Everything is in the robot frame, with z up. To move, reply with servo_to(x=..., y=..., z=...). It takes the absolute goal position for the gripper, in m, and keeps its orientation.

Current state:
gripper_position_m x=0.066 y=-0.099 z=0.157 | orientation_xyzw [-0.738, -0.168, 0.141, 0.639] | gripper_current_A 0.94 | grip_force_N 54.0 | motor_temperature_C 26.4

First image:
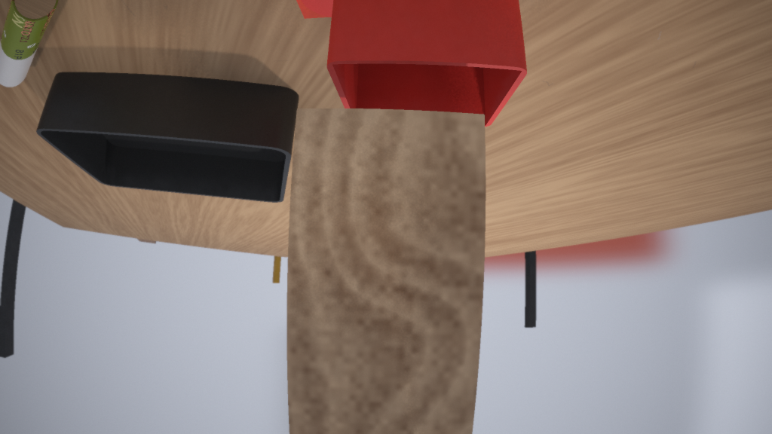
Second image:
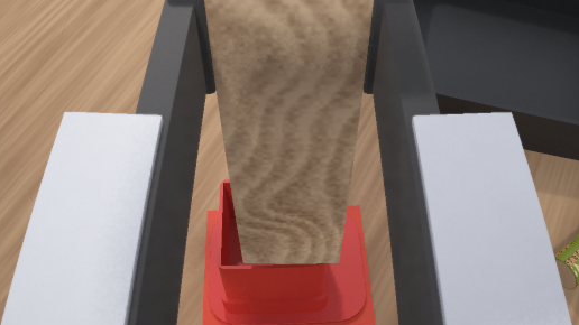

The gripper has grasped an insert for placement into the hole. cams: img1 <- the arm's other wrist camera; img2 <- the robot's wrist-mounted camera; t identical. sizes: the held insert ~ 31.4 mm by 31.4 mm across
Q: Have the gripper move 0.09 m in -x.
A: servo_to(x=-0.024, y=-0.099, z=0.157)
